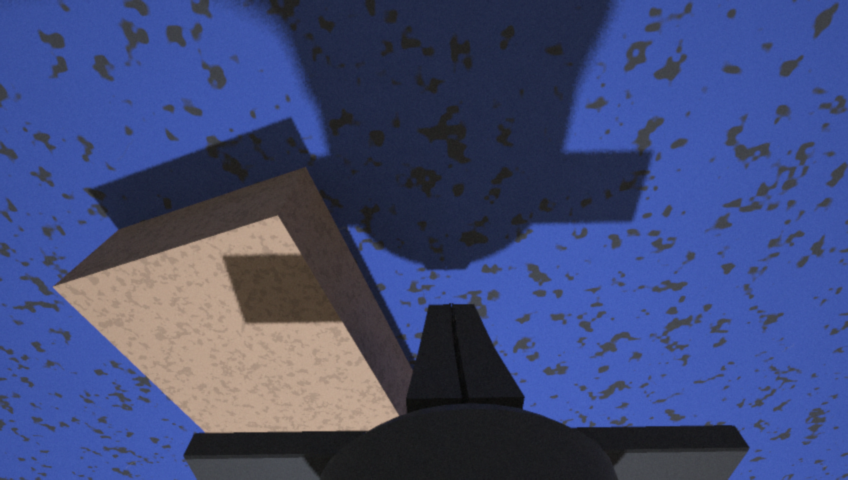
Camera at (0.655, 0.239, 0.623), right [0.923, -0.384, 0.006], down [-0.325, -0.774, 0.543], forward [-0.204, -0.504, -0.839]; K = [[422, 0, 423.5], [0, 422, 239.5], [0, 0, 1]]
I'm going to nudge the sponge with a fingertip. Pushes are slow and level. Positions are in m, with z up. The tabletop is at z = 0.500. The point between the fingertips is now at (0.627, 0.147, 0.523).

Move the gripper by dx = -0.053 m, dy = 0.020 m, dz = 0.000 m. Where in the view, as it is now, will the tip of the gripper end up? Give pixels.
(274, 326)

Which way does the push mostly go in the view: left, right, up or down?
left

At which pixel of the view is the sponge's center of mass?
(277, 346)

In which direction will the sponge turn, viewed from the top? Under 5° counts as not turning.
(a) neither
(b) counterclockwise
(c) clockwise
b

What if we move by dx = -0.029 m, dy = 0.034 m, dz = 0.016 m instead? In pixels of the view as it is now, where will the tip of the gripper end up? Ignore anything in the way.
(305, 308)

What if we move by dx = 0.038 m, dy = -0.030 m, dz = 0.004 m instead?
(591, 358)
